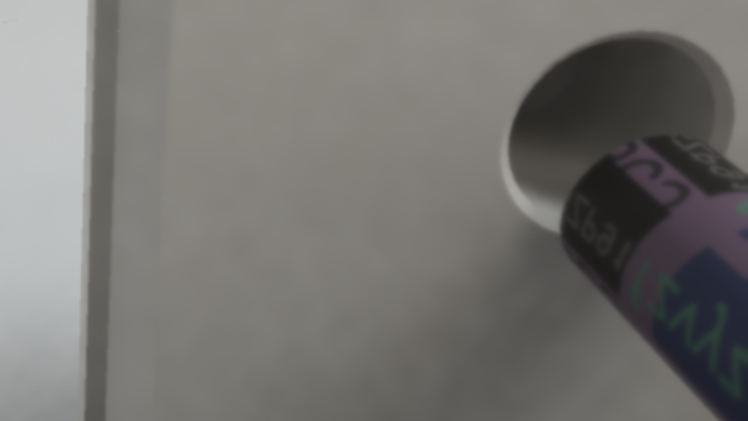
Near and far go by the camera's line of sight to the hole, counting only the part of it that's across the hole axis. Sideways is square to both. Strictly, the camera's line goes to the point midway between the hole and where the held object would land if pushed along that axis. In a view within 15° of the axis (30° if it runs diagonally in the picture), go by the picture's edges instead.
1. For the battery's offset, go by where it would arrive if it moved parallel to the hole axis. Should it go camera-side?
Yes.
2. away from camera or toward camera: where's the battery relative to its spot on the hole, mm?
away from camera, 4.7 mm
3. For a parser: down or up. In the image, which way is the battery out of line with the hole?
down
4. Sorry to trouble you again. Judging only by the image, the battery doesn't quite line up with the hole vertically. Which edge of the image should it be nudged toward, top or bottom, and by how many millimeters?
Top, 2.9 mm
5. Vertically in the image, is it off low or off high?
Low
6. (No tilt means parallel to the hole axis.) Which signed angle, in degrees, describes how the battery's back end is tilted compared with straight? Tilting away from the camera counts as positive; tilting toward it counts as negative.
+4°
